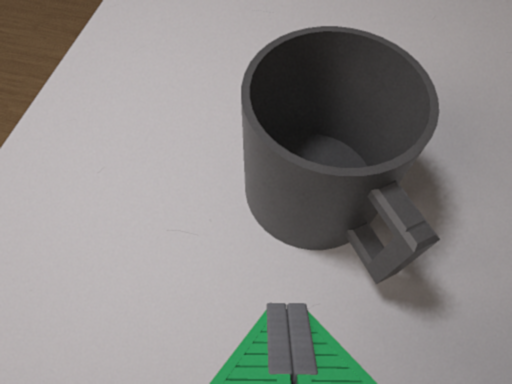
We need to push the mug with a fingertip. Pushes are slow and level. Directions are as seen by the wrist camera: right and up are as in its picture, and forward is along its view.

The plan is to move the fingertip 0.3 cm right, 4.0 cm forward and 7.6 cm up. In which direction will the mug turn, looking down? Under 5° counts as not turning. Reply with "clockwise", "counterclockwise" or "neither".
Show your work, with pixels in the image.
The push goes from (285, 322) to (284, 114).
In the image, it goes mostly up.
The center of mass is at (326, 164). Projected to the push's height, it's at (340, 120).
The push's line passes left of the center of mass.
Pushing up, left of the center of mass, turns it clockwise.
Answer: clockwise

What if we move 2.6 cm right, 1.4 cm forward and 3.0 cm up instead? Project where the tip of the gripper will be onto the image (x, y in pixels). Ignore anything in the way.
(354, 226)

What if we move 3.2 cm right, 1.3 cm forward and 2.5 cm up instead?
(370, 239)

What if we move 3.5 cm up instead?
(285, 214)

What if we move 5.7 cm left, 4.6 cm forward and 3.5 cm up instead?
(150, 207)
